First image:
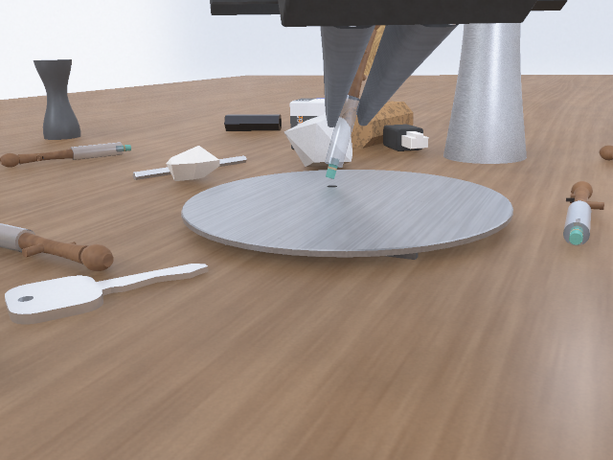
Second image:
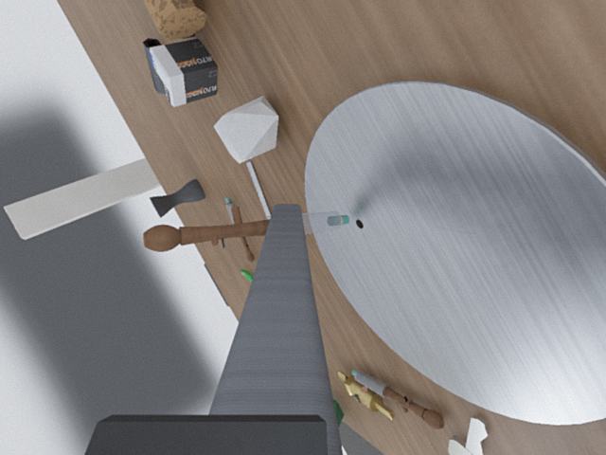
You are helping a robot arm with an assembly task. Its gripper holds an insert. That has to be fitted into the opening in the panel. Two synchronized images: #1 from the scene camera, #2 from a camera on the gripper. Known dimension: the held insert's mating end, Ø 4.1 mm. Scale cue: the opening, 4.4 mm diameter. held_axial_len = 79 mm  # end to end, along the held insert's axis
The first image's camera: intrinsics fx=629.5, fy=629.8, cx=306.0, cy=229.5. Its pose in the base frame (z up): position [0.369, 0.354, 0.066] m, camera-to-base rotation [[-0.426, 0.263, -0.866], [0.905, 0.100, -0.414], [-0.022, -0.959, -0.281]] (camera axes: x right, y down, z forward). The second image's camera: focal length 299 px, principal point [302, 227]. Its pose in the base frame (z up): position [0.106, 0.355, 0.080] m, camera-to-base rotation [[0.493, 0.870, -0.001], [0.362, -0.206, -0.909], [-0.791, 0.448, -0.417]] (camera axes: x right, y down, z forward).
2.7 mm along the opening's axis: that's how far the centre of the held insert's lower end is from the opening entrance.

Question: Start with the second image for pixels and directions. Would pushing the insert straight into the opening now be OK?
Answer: Not yet. Swing the insert's back end 19° down in the image and 11° farther from the camera, pivoting on its leading end. Move the insert 4.6 mm down in the image and 2.6 mm closer to the camera. Then push it straight in.
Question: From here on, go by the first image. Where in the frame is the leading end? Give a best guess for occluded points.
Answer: [329, 177]
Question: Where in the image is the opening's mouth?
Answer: [332, 186]
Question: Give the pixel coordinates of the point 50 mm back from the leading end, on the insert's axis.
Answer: [359, 70]
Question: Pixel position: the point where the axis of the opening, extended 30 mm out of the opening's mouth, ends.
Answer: [331, 118]
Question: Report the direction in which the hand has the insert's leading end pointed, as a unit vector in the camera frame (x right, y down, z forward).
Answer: [-0.26, 0.96, 0.04]
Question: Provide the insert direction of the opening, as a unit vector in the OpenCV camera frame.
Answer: [0.02, 0.96, 0.28]
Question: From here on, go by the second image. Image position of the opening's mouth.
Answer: [359, 224]
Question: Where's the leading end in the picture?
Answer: [346, 219]
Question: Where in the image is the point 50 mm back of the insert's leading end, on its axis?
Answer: [236, 230]
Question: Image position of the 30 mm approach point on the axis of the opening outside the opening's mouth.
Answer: [304, 258]
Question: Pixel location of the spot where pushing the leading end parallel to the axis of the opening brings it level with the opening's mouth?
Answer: [351, 216]
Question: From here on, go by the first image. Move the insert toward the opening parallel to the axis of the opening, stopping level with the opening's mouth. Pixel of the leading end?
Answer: [329, 183]
